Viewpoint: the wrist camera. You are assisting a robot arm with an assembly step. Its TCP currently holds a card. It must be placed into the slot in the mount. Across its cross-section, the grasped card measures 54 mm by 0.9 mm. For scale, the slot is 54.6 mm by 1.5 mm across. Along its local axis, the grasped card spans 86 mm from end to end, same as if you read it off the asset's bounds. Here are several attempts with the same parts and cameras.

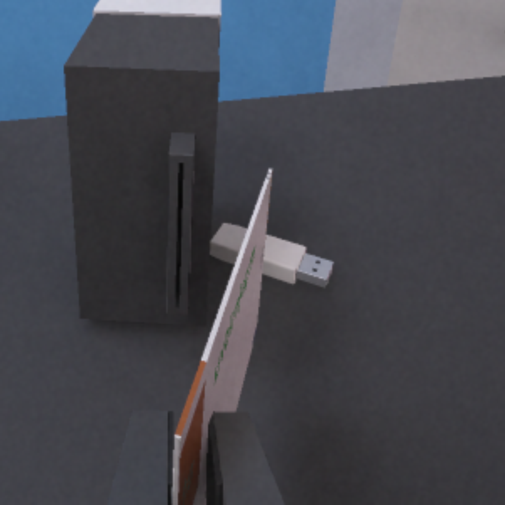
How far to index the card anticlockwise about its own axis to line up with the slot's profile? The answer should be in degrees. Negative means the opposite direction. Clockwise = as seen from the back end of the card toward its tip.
0

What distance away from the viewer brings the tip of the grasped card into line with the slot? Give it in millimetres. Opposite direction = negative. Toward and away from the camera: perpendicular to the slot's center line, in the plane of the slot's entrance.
3.6

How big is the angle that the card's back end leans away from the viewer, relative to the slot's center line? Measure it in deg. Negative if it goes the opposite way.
-6

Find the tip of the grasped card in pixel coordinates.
[262, 254]

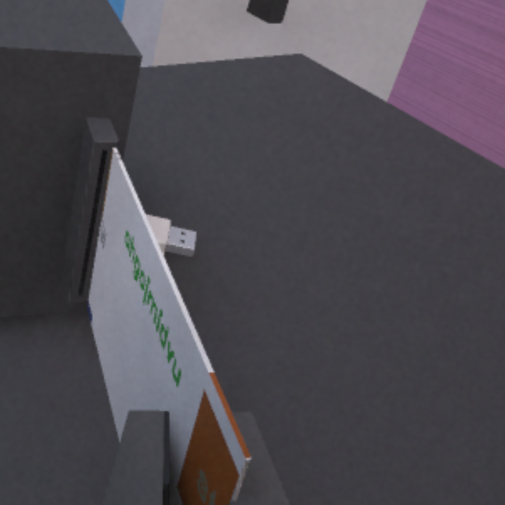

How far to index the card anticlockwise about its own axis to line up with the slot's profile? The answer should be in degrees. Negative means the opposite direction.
0

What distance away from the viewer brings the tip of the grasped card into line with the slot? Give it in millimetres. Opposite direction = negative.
6.1

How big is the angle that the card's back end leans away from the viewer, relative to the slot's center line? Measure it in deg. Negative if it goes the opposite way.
-3

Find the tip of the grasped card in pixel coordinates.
[100, 232]

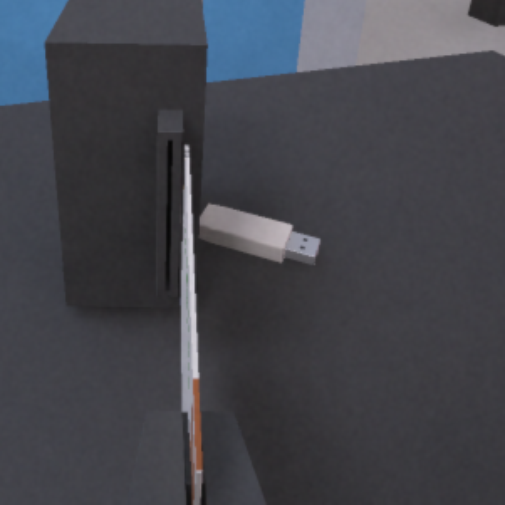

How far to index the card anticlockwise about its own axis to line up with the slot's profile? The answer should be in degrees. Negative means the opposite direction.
0

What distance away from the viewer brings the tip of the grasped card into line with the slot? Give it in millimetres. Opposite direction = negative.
3.0

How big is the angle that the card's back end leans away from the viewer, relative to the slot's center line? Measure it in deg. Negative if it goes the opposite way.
0

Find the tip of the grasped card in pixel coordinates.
[184, 227]

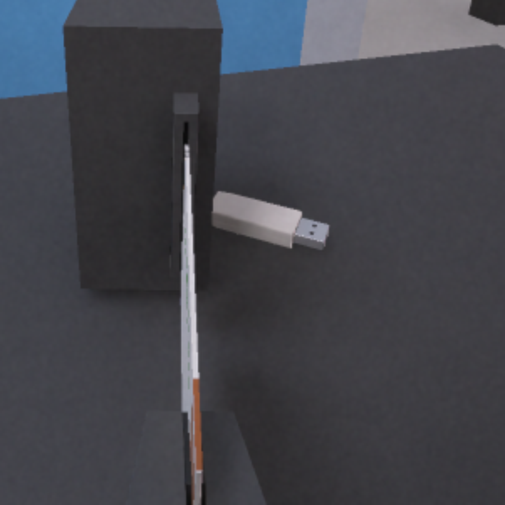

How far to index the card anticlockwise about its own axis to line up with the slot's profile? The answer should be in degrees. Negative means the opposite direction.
0

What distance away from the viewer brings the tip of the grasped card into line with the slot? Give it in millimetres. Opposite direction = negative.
0.0

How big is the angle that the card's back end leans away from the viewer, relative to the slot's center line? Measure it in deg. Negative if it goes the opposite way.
0

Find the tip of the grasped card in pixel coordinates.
[184, 227]

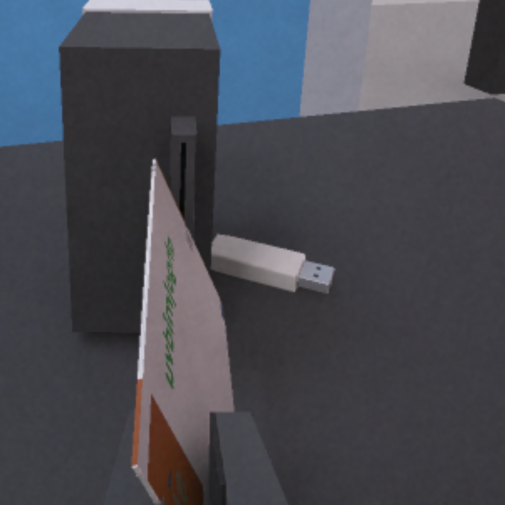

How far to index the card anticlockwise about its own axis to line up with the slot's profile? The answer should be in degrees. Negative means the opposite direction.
-22

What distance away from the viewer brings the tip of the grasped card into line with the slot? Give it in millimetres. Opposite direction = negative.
-0.7

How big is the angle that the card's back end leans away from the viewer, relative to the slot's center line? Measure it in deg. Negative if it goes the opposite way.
4

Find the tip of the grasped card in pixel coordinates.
[189, 236]
